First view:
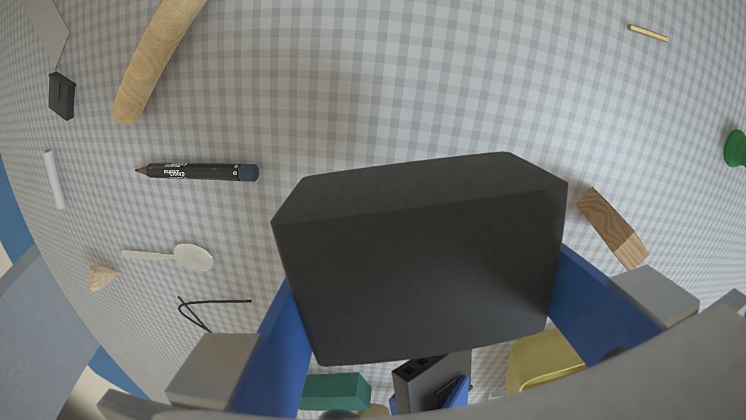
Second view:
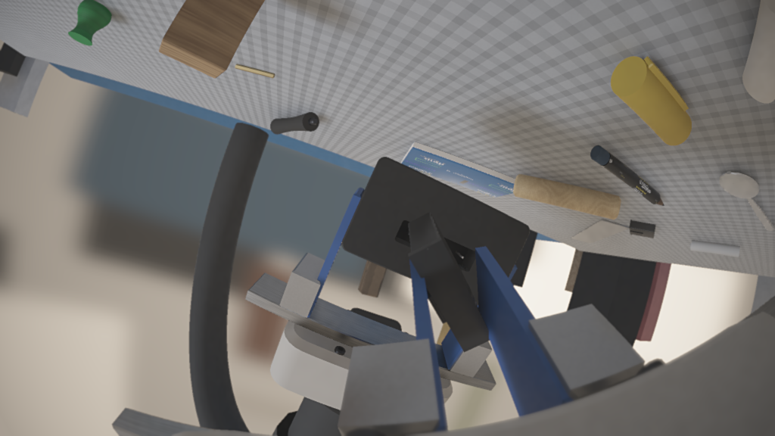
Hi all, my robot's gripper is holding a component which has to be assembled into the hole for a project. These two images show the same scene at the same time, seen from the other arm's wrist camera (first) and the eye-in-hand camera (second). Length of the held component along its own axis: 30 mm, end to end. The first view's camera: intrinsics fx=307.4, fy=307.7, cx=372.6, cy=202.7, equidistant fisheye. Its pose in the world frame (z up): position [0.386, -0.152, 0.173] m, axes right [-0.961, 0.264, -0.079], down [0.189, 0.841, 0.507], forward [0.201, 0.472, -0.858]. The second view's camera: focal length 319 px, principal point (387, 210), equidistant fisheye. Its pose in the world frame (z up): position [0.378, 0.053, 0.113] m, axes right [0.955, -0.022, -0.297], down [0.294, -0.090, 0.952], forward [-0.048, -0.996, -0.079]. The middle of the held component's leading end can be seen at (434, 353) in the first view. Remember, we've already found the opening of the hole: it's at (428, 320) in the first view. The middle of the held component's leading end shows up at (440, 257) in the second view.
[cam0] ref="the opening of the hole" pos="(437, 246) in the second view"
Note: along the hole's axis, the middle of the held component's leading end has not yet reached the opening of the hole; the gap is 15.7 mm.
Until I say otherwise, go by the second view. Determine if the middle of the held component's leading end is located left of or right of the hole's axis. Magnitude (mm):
1.9 mm left

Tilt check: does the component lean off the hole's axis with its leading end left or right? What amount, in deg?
4.0 degrees right

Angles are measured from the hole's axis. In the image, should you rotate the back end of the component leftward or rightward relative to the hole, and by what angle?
Rightward, 4.0°

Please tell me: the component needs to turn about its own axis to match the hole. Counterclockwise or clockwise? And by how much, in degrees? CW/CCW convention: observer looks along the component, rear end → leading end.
36.3 degrees counterclockwise

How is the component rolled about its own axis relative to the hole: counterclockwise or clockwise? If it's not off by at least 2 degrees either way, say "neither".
Clockwise

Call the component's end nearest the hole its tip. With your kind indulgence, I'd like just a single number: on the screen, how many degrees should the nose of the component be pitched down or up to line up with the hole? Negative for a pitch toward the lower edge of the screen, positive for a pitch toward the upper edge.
-8.8°

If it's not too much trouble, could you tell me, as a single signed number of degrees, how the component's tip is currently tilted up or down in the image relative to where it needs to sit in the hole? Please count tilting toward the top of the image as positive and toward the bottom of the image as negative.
+8.8°

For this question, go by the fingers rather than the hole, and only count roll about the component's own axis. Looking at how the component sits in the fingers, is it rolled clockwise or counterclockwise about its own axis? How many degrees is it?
20.0 degrees counterclockwise

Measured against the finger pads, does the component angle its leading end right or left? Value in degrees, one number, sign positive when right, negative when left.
0.0

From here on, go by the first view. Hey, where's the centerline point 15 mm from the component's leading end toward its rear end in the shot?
(435, 382)

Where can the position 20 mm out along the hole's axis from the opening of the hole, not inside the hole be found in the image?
(429, 359)

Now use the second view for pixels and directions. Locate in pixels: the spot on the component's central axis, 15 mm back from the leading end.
(446, 277)

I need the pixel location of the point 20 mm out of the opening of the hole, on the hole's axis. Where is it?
(449, 259)

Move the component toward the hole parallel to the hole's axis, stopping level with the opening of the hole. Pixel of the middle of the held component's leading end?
(432, 248)

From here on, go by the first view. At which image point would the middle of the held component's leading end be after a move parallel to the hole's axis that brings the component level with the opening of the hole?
(433, 322)

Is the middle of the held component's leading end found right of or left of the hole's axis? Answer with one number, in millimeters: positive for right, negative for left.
1.7

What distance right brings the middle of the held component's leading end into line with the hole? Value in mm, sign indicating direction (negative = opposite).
-1.7
